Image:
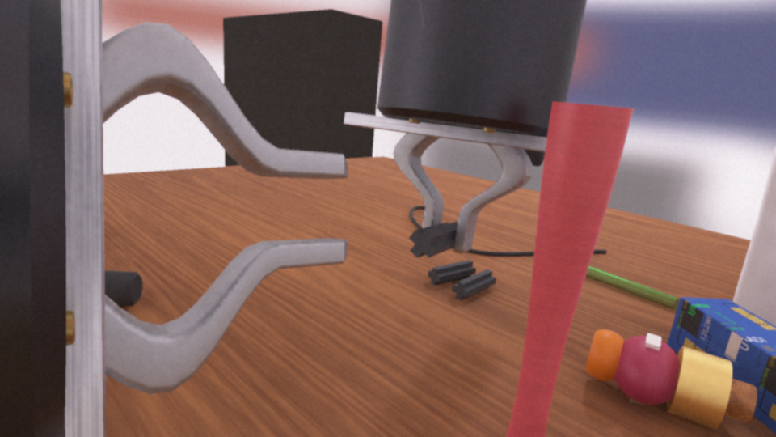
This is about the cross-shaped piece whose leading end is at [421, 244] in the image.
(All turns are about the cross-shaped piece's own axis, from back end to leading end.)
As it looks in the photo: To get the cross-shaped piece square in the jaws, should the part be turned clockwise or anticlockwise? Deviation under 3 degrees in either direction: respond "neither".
anticlockwise
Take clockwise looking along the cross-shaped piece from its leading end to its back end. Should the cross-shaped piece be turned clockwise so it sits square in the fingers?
no
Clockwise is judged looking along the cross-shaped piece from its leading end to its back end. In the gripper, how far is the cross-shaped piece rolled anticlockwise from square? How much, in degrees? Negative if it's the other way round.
-29
